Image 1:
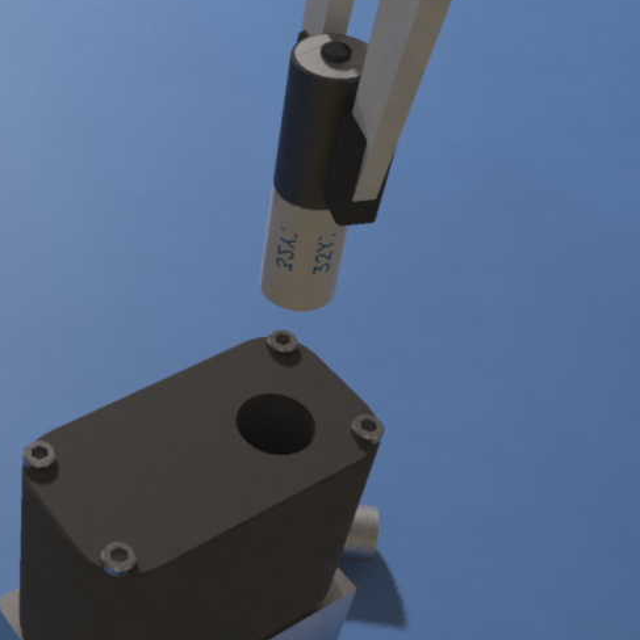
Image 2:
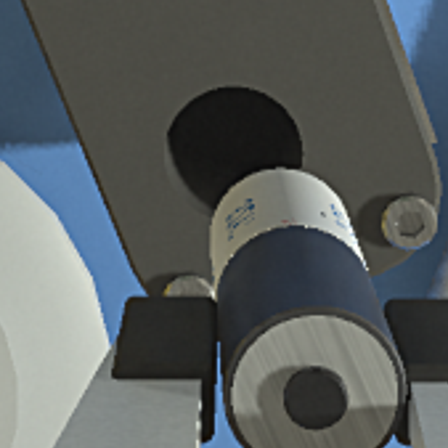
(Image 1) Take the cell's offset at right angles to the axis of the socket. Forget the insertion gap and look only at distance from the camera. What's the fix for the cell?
Move it toward the camera.

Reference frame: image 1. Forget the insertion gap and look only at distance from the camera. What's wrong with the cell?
Too far from the camera.

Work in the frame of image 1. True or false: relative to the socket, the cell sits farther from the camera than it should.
True

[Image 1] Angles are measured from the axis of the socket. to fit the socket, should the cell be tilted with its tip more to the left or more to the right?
left

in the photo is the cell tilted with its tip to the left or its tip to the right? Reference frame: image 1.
right

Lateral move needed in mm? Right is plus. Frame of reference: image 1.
2 mm
